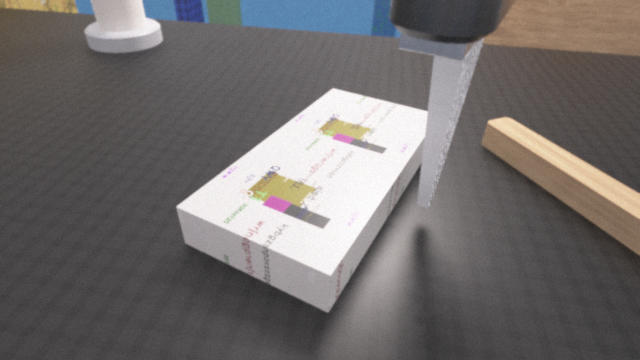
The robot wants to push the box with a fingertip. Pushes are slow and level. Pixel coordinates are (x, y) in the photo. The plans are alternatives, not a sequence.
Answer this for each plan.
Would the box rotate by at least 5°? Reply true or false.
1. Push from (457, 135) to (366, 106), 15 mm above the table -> true
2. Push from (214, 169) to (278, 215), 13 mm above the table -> true
